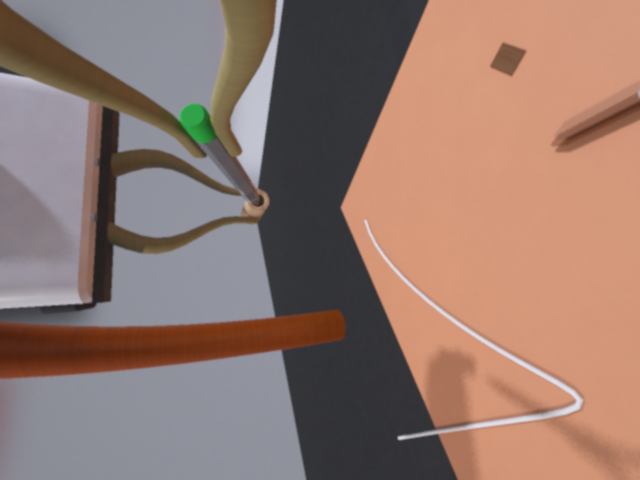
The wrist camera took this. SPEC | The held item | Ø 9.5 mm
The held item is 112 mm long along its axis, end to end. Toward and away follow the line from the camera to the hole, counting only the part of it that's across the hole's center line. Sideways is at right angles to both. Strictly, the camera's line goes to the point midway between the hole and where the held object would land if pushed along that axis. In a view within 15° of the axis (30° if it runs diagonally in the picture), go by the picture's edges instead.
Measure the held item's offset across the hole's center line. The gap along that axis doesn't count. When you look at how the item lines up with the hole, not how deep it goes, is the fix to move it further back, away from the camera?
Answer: Yes
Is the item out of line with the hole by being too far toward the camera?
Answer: Yes
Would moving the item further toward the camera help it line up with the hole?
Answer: No
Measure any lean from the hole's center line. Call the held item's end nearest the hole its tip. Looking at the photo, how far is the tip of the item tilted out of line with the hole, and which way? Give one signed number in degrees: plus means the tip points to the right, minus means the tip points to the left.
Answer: 16.6°
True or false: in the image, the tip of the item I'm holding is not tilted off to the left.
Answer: True
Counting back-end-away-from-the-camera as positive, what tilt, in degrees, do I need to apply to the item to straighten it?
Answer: 9.0 degrees
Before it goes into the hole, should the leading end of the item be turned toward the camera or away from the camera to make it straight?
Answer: toward
